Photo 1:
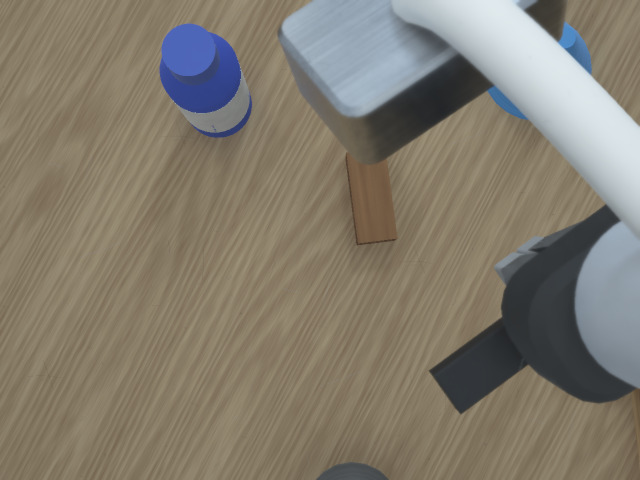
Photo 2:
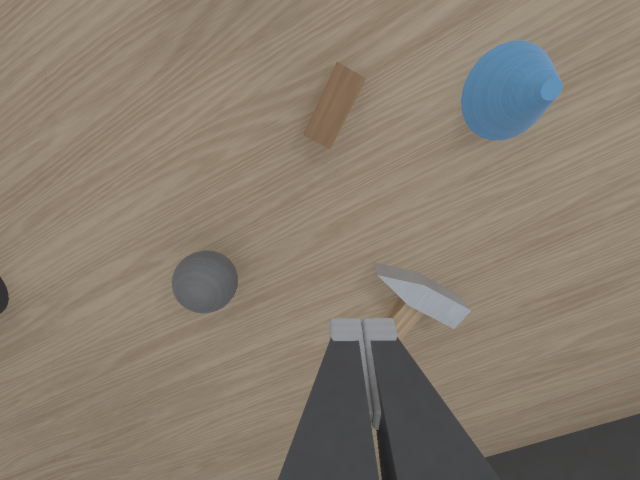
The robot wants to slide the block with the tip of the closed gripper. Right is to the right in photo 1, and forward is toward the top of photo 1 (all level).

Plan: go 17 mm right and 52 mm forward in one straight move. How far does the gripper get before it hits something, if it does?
All the way
